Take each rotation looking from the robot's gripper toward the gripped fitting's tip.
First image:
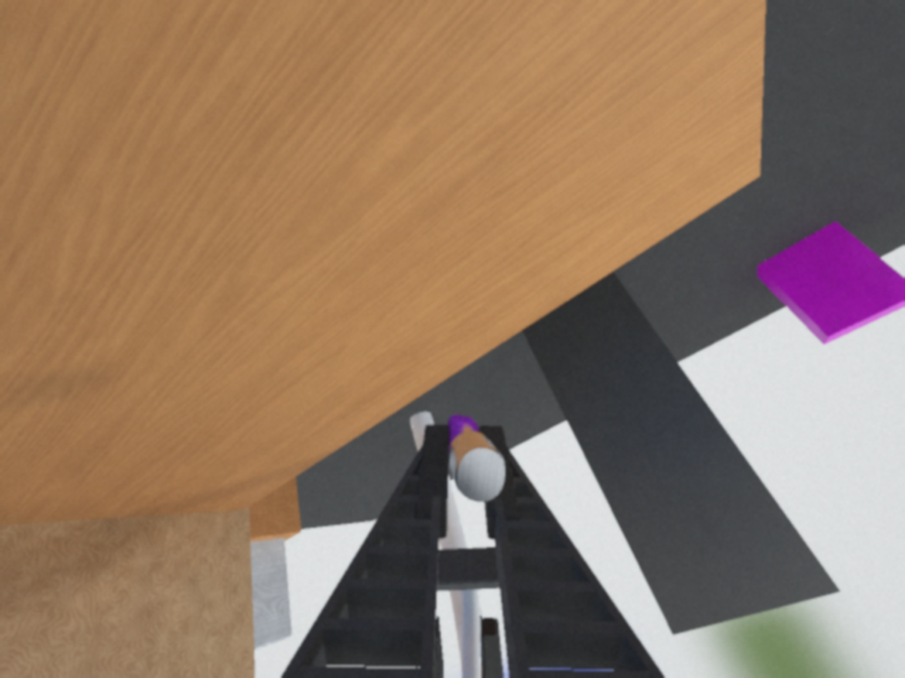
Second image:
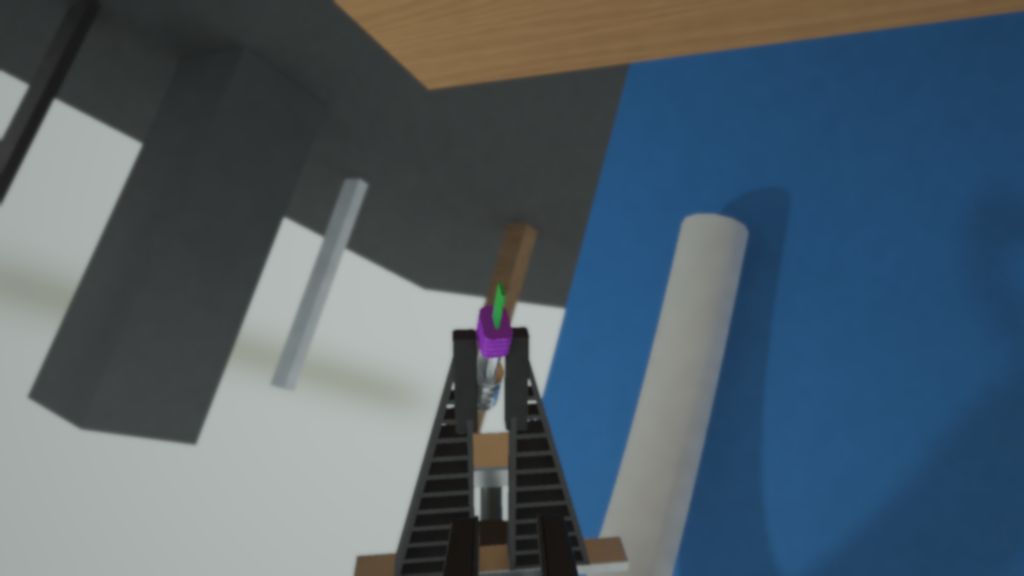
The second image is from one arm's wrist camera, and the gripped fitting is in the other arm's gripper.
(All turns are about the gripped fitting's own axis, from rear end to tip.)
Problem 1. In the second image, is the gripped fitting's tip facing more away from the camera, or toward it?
toward
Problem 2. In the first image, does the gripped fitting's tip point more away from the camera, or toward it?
away
